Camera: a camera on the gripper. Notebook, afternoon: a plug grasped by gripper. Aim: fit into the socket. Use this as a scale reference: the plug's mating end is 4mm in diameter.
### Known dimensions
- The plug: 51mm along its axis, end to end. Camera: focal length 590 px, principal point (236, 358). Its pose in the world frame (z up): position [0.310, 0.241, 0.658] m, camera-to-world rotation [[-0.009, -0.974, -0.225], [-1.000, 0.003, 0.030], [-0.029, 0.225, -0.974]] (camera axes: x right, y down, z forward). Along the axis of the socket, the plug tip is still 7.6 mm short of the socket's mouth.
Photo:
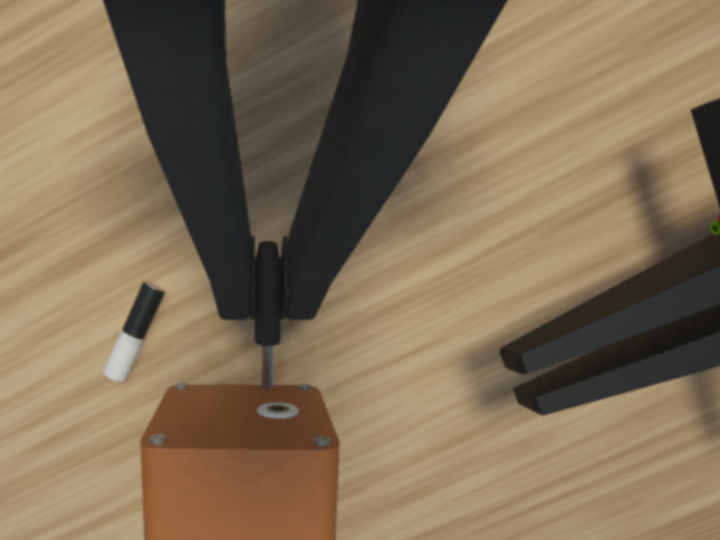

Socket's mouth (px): (278, 408)
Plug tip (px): (267, 387)
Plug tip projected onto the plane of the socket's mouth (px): (267, 408)

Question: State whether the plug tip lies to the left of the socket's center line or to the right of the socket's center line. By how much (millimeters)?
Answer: Left, 3.7 mm

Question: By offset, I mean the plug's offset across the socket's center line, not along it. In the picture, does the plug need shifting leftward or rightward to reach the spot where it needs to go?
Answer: It needs shifting rightward.

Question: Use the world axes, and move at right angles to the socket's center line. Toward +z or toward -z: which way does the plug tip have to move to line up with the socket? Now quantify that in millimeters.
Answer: +z, 0.2 mm

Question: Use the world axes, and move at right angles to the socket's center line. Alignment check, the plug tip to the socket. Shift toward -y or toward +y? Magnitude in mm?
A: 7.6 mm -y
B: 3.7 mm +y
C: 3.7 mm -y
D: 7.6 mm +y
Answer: C

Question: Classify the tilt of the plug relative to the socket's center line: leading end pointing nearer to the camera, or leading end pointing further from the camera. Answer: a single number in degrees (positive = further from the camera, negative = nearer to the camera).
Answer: 16

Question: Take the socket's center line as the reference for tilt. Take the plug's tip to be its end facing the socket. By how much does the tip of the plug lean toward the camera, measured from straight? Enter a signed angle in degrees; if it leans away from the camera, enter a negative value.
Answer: -16°

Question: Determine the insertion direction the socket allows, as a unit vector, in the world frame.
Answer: [-1.00, 0.01, 0.00]

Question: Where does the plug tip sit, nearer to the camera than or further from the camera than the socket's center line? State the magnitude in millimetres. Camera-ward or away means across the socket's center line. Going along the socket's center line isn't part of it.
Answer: Further, 0.1 mm

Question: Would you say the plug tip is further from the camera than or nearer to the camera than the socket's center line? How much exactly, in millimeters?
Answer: Further, 0.1 mm

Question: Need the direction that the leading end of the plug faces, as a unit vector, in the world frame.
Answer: [-0.96, -0.01, -0.28]

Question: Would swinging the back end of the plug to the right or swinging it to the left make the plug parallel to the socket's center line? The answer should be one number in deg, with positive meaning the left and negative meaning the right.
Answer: 0
